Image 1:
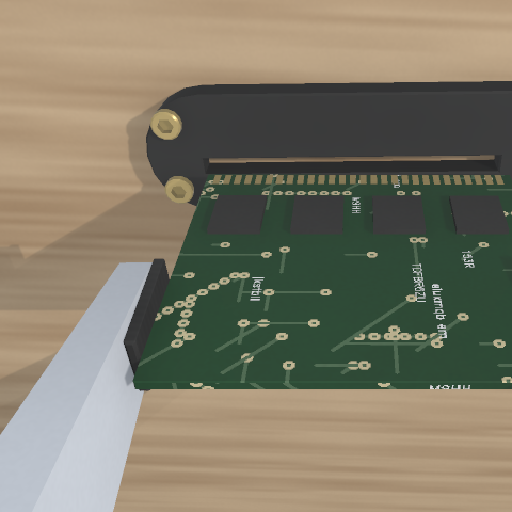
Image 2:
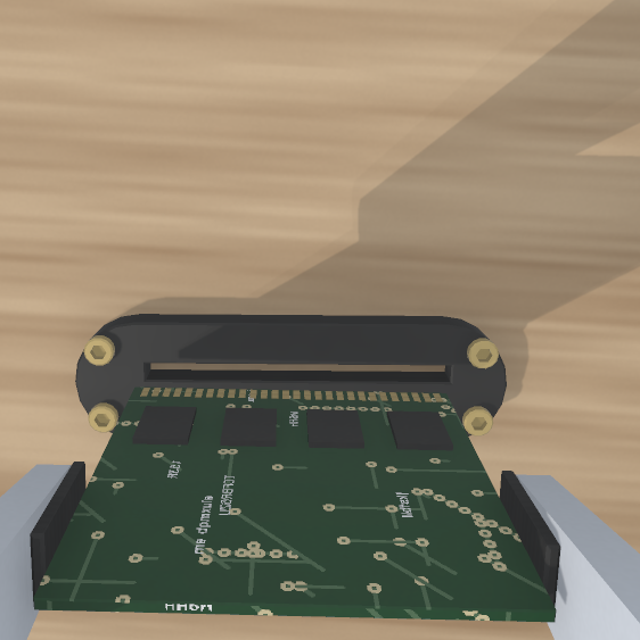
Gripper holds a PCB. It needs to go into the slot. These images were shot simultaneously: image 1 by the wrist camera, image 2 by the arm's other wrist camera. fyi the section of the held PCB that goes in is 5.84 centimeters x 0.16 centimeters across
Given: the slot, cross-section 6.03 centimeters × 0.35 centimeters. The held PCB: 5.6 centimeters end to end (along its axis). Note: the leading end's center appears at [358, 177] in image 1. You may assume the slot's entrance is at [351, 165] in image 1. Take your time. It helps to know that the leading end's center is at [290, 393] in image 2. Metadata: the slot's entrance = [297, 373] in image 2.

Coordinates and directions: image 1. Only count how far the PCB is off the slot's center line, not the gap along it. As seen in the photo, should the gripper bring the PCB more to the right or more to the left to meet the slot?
It should bring it more to the left.

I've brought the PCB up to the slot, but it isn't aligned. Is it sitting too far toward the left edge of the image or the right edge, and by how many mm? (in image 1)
The right edge, 1.6 mm

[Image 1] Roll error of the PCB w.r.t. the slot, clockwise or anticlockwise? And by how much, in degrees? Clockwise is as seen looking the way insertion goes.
clockwise, 1°

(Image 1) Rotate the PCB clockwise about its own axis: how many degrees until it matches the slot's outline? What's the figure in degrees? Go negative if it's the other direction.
-1

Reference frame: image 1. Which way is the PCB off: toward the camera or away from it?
Toward the camera, 1.0 mm.

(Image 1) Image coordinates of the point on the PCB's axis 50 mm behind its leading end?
[359, 354]

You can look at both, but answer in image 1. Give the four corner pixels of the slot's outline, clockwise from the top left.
[202, 159], [500, 156], [498, 171], [205, 174]

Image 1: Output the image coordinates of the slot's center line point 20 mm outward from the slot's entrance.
[350, 217]

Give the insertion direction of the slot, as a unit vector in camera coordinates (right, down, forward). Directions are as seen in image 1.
[0.00, -0.62, 0.78]

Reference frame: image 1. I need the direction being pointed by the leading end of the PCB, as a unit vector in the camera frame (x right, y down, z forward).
[0.00, -0.62, 0.78]

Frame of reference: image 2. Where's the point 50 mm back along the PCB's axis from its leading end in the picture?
[293, 574]

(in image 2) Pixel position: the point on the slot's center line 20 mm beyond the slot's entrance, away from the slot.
[300, 421]

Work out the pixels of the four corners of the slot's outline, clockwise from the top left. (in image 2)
[145, 363], [451, 366], [450, 382], [145, 380]

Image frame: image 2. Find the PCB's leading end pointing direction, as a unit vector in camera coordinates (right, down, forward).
[0.02, -0.23, 0.97]

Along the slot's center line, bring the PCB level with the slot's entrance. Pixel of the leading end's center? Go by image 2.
[289, 377]

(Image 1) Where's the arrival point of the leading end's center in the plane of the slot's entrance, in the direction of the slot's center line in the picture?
[358, 161]
